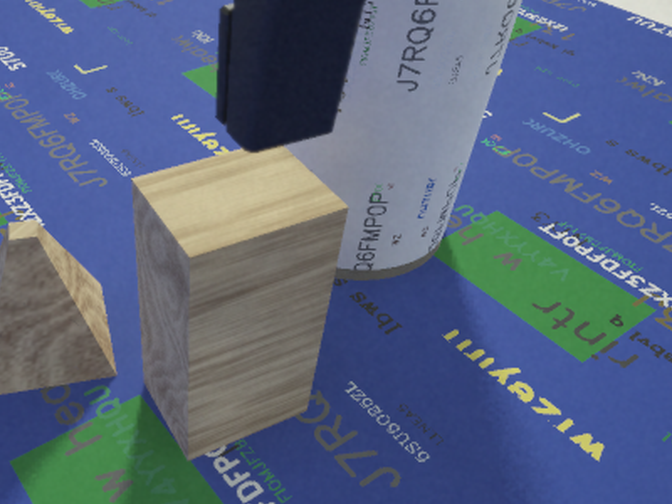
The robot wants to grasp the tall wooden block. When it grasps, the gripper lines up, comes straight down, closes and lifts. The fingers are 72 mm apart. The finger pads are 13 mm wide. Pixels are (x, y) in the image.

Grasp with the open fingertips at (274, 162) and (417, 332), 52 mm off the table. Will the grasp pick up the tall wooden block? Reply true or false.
false
